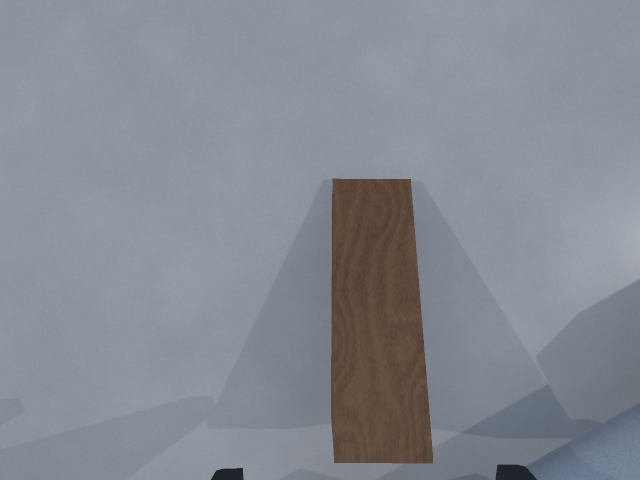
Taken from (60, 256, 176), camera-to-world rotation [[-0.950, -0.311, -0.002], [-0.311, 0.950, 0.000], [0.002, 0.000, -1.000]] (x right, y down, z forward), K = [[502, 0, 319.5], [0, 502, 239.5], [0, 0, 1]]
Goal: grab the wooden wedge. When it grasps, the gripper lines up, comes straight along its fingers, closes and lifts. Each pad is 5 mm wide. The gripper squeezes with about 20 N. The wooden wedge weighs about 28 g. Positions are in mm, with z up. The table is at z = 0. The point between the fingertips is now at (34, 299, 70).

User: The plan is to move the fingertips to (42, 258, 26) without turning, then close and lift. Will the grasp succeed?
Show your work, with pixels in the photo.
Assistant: Open fingertips: (285, 264) and (462, 262)
Their height above the table: 26 mm
Way in: clear.
Between the pads: nothing. They close 10 mm short of it.
Answer: No
